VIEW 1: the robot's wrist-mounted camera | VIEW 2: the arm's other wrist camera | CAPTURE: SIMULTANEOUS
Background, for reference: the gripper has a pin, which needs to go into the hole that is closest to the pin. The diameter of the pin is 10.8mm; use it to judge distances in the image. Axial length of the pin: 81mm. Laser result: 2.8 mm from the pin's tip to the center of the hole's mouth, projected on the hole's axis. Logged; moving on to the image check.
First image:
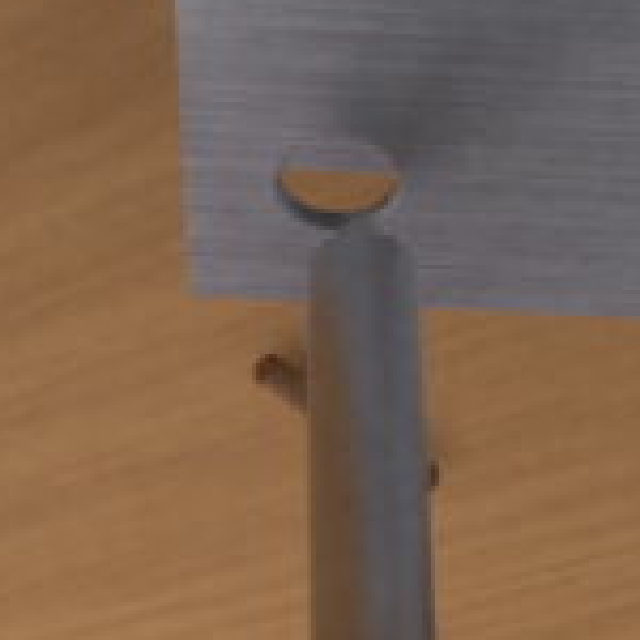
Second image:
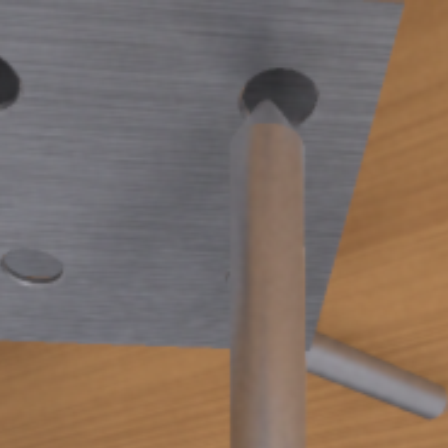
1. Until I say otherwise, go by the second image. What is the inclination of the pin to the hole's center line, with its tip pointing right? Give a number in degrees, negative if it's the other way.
1

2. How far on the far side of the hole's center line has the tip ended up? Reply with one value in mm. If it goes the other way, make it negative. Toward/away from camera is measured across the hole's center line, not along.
-2.3

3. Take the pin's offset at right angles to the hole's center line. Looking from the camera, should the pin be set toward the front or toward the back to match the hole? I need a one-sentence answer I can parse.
It should be set toward the back.

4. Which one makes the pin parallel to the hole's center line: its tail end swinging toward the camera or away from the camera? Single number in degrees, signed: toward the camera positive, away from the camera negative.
8

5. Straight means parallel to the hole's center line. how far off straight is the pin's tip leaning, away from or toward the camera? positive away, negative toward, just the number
-8°
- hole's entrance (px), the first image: (338, 185)
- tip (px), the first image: (360, 226)
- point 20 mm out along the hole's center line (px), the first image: (340, 368)
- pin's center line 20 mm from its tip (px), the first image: (365, 388)
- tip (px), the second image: (266, 106)
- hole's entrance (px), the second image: (279, 103)
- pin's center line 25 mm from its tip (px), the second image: (267, 267)
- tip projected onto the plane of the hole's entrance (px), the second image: (266, 90)
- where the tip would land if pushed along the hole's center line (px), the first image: (359, 202)
